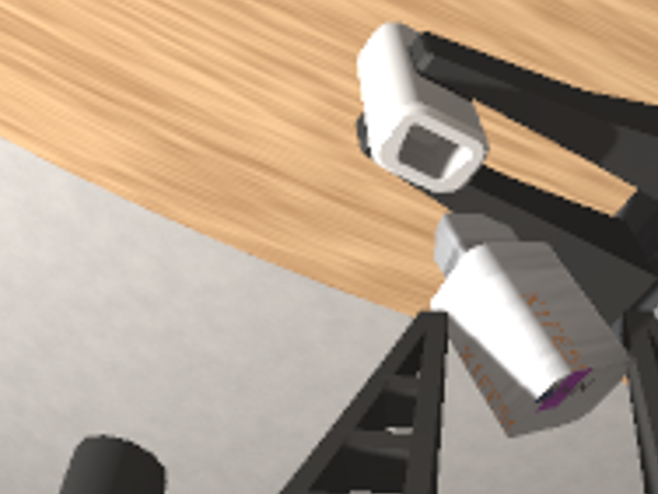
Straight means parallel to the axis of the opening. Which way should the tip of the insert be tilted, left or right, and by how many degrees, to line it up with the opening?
Right, 13 degrees

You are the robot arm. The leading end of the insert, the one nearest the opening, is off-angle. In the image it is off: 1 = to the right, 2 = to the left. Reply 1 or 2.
2

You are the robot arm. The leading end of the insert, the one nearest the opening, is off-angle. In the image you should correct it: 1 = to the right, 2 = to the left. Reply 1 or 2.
1

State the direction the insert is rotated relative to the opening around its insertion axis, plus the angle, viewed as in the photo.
counterclockwise, 8°

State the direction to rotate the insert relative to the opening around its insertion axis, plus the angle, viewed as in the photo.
clockwise, 8°

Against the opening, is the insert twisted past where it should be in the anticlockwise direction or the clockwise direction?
anticlockwise

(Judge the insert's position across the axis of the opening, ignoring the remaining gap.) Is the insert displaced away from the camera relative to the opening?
No

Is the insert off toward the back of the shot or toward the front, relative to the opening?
Toward the front

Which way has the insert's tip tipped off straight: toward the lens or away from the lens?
Toward the lens, by 15°.

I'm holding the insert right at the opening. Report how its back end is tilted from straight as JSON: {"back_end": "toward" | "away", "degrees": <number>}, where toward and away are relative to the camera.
{"back_end": "away", "degrees": 15}
